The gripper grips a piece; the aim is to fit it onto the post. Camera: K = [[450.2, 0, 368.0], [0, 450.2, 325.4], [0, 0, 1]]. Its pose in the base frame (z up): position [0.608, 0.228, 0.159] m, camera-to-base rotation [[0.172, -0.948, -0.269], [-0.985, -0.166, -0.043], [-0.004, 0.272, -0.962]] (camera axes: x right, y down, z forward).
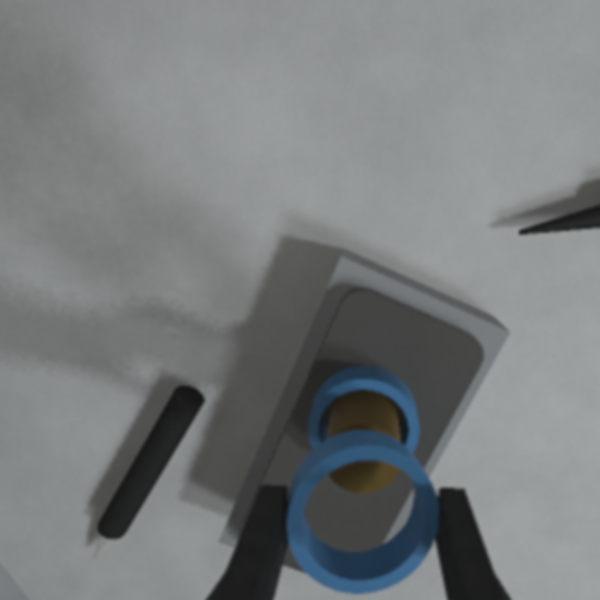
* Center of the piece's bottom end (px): [358, 497]
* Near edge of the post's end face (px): [364, 423]
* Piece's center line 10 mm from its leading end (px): [363, 516]
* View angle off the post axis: 32 degrees
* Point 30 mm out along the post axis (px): [360, 531]
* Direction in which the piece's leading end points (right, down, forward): [-0.15, -0.08, 0.99]
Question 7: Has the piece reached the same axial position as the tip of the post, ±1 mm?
No
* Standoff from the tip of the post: 14 mm
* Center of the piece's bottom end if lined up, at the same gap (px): [361, 489]
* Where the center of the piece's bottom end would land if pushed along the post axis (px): [360, 467]
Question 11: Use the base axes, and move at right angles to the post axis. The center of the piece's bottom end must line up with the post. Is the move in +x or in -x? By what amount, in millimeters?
3 mm +x
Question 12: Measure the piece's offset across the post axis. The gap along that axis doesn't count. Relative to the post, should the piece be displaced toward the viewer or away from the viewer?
Toward the viewer
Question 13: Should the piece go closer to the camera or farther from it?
Closer
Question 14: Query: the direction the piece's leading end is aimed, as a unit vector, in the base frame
[-0.22, 0.12, -0.97]
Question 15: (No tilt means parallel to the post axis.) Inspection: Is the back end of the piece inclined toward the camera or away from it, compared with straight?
The back end is inclined 12° toward the camera.
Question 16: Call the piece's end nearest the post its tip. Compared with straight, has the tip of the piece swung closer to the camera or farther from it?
farther
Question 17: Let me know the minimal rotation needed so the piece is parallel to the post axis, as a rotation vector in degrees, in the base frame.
[-7, -13, 0]
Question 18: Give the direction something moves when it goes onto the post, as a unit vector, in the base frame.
[0.00, 0.00, -1.00]
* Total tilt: 14 degrees
